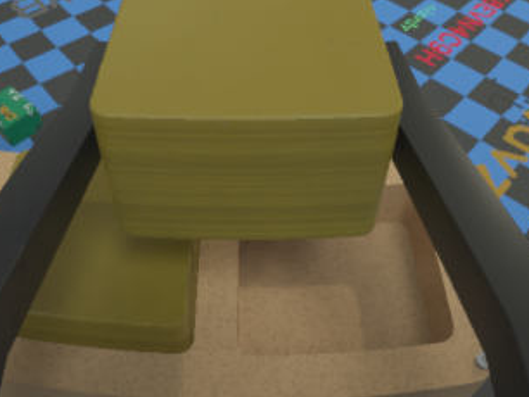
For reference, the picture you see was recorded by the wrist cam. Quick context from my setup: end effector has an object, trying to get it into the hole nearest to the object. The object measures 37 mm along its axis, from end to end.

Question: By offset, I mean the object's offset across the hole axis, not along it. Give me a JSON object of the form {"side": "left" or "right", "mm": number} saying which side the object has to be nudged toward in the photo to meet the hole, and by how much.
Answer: {"side": "right", "mm": 27}
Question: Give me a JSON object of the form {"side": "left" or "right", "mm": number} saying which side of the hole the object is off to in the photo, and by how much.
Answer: {"side": "left", "mm": 27}
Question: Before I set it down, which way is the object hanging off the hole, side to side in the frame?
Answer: Left
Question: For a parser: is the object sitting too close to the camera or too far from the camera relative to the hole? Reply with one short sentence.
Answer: It is too far from the camera.
